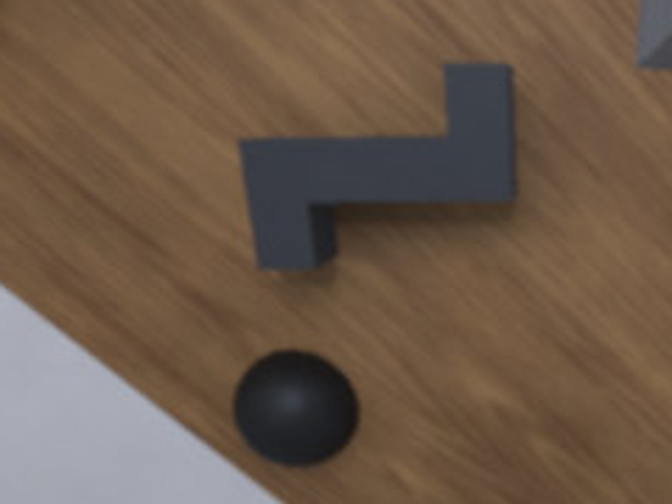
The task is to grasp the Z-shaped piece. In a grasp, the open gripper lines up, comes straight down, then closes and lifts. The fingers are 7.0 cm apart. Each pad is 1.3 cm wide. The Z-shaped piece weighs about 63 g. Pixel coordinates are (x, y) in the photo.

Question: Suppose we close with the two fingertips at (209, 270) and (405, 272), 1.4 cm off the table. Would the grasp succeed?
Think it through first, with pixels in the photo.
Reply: Way in: clear.
The fingers overlap it by 1.3 cm from their tips.
Width at the pads: 1.9 cm
Once gripped, the pads press on it head-on.
Weight: about 63 g
Center of mass: (386, 168), 4.6 cm horizontally from the middle of where it's gripped
The pads can hold that.
Answer: Yes.
